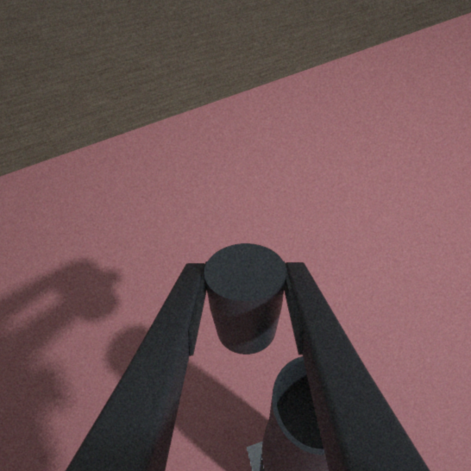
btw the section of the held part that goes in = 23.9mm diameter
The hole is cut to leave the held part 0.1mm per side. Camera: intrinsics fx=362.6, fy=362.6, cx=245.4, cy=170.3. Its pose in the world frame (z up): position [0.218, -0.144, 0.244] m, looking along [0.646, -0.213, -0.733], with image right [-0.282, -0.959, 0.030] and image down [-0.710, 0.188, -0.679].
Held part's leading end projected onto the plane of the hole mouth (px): (246,333)

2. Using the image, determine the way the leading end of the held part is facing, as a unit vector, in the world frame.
[-0.34, 0.05, -0.94]
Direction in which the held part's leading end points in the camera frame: [0.02, 0.89, 0.46]

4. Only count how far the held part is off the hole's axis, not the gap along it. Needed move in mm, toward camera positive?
16.1 mm

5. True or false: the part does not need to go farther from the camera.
True

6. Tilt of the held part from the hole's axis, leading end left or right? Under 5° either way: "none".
none

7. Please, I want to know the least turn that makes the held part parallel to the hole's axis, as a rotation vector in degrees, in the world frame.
[-3, -13, 0]

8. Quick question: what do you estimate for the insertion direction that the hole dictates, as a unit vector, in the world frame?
[-0.12, 0.00, -0.99]
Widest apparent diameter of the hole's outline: 92 px
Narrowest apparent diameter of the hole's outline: 76 px
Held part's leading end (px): (246,327)
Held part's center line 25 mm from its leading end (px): (245,272)
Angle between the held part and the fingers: 72°

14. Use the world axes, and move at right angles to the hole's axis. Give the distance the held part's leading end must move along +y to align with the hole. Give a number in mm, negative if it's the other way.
-14.4
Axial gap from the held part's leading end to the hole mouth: 4.1 mm

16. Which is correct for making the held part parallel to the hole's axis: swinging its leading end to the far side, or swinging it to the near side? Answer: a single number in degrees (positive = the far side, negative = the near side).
13

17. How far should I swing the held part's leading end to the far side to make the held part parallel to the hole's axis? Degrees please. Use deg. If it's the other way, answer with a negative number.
13
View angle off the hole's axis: 19°
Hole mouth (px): (315,400)
